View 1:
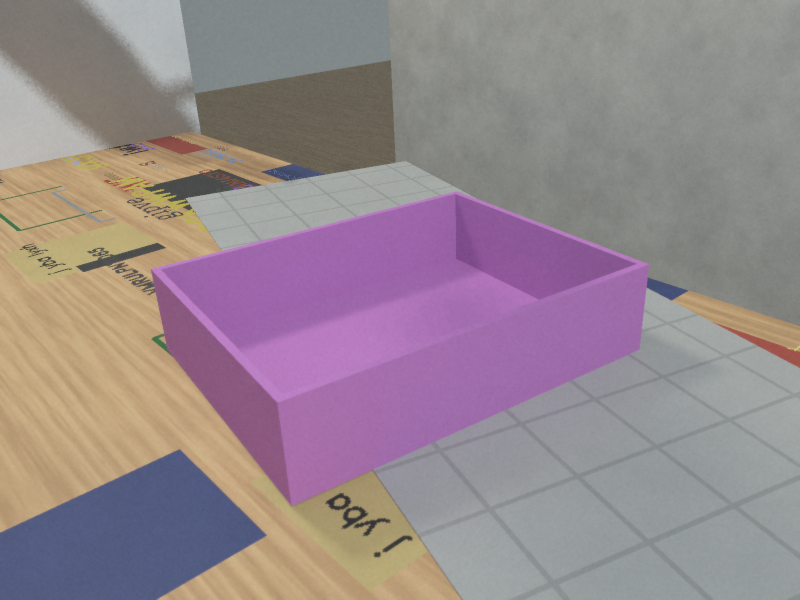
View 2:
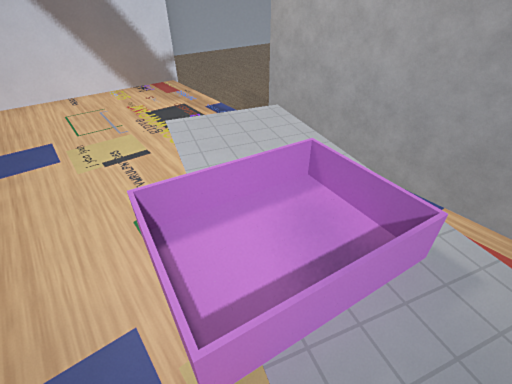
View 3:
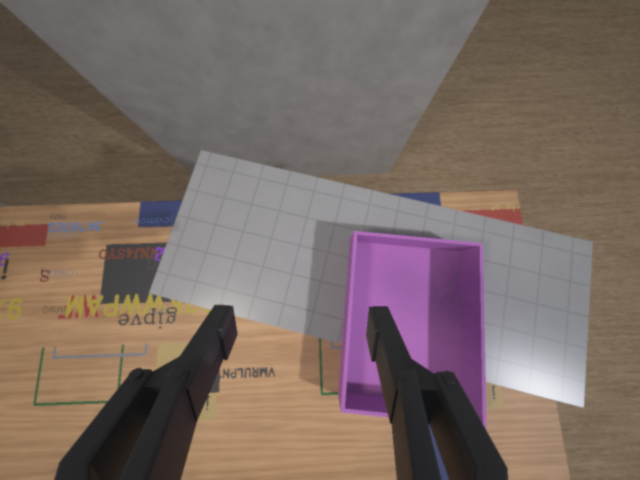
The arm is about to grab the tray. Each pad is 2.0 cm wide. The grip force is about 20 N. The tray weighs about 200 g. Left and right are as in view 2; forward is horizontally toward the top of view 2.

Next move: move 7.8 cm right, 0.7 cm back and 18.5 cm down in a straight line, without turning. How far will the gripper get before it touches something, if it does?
All the way
